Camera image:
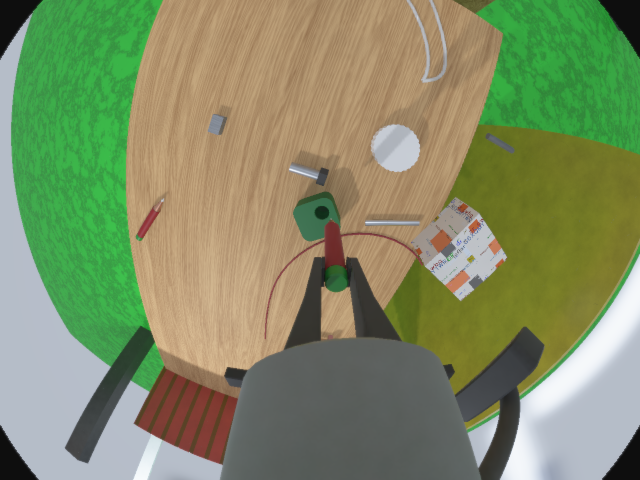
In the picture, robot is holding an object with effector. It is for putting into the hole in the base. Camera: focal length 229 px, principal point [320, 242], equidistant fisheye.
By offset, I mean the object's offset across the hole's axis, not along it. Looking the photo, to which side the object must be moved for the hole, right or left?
Left
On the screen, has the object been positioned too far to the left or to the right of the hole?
It has been positioned too far to the right.
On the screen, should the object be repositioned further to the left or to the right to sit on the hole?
It should be repositioned further to the left.
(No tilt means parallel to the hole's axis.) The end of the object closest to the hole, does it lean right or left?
It leans left.
